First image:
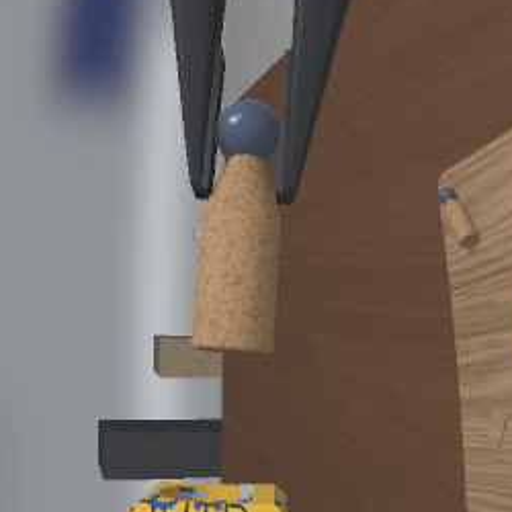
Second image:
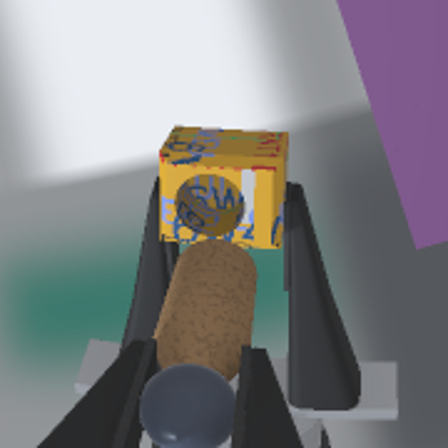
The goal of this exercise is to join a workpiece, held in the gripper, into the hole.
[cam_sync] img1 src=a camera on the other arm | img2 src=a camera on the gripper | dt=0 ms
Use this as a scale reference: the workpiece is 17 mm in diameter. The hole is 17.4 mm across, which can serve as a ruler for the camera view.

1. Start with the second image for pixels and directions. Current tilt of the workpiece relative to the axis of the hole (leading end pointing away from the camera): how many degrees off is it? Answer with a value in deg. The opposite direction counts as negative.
3

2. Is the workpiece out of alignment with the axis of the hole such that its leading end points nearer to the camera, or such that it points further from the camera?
further

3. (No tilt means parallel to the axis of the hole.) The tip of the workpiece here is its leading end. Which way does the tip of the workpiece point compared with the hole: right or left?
Left

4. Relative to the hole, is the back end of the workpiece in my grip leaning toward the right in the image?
Yes
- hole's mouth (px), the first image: [201, 492]
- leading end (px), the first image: [231, 351]
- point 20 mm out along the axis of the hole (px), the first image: [201, 400]
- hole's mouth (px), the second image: [209, 205]
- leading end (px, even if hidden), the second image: [216, 273]
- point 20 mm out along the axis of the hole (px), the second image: [195, 242]
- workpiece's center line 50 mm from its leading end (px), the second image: [188, 414]
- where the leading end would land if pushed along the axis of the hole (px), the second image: [234, 212]
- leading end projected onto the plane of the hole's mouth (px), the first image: [230, 494]

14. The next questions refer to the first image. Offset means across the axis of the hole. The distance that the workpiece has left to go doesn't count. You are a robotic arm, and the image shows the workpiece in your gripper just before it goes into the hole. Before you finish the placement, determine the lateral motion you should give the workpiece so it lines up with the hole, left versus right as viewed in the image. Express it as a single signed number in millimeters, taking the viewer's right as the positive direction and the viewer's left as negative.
-6.0 mm

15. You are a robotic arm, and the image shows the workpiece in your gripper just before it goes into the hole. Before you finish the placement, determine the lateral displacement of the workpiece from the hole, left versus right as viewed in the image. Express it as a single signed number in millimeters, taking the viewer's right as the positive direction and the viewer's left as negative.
+6.0 mm
